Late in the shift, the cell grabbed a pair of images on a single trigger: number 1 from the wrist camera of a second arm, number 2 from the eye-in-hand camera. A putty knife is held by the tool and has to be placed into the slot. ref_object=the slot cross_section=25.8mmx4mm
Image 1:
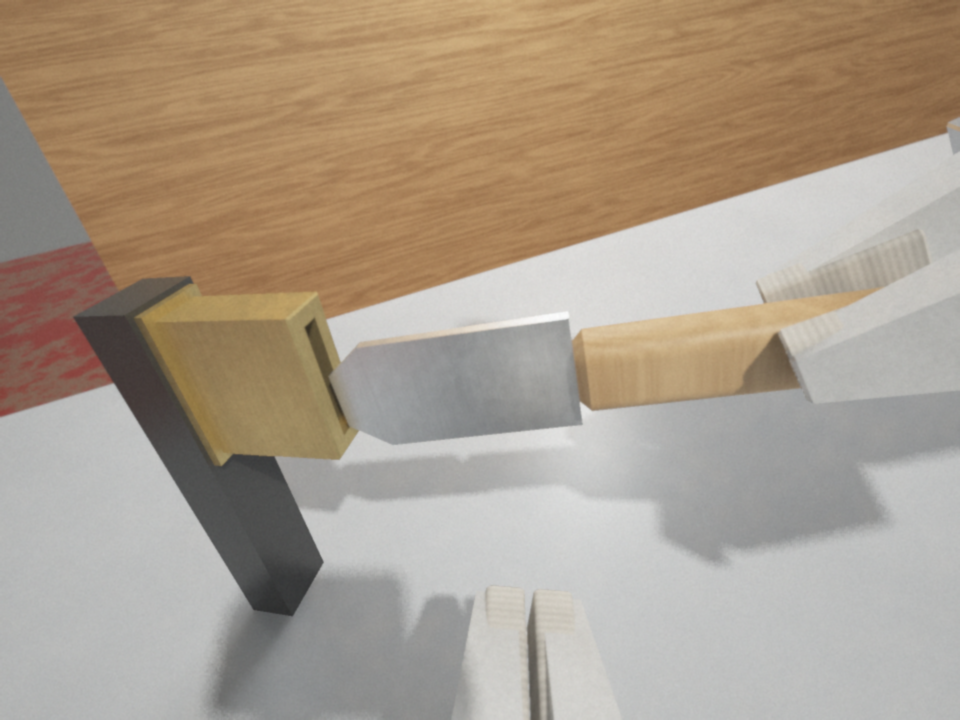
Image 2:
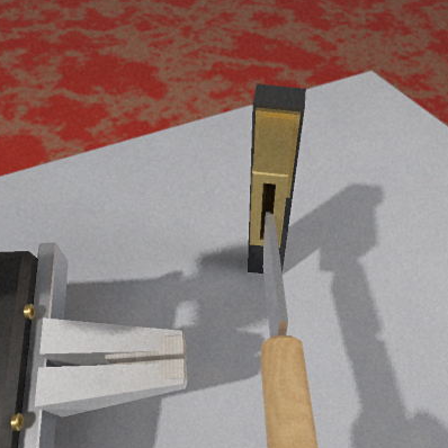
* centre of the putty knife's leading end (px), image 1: [340, 400]
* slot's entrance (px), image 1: [330, 379]
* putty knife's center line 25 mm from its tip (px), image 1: [458, 385]
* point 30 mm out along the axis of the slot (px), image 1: [473, 381]
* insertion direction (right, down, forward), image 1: [-0.96, 0.00, 0.29]
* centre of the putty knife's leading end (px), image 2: [266, 226]
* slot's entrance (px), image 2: [267, 213]
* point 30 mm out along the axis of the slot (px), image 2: [258, 285]
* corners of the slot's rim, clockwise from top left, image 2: [263, 182], [276, 184], [270, 240], [259, 239]
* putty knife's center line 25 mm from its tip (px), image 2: [272, 282]
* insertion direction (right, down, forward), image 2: [0.09, -0.81, 0.59]
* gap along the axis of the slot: 0.5 mm
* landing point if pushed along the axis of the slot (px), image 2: [266, 225]
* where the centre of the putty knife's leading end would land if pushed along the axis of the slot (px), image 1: [337, 400]
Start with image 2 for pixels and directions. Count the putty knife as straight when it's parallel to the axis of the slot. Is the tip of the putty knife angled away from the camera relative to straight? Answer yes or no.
yes
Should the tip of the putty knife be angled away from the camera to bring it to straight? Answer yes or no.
no
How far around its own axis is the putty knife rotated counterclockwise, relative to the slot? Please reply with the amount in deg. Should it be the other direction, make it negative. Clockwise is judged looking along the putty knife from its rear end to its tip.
0.0
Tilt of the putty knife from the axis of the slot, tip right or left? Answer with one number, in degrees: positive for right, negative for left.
-9.4
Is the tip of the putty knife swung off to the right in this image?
No.
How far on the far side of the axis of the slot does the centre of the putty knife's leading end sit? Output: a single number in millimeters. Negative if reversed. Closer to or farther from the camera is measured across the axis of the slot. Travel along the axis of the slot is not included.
5.3
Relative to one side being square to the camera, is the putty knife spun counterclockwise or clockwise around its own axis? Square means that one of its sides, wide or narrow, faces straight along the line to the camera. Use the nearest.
clockwise
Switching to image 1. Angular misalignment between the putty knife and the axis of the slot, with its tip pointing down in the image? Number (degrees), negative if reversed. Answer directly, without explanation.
7.9
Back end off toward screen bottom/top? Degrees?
Toward screen top, 7.9°
